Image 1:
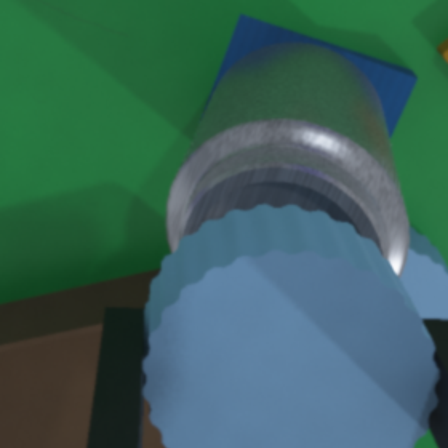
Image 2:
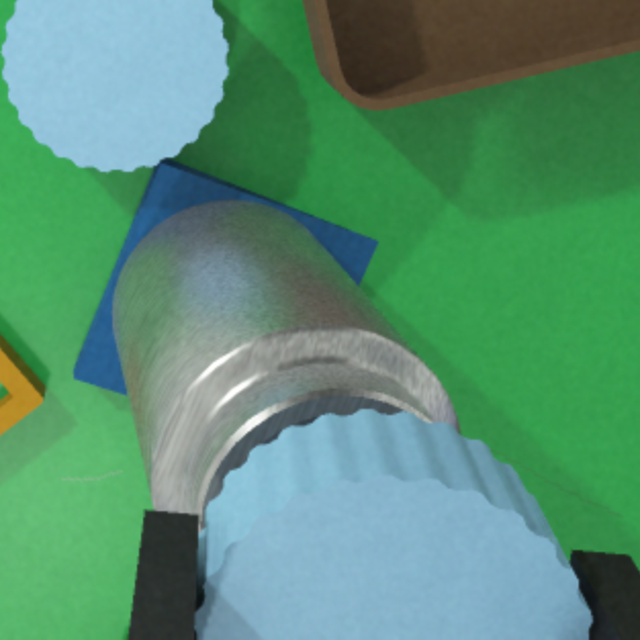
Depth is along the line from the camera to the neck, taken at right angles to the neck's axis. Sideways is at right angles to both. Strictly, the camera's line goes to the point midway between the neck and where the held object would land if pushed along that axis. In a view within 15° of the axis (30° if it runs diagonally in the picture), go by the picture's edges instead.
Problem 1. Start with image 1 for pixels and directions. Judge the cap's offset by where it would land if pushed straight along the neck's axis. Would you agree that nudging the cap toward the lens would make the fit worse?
No
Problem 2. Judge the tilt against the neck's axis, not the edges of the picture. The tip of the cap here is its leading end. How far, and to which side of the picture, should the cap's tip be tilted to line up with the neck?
10.7° to the right
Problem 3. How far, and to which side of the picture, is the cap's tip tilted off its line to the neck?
10.7° to the left
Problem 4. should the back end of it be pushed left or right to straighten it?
left
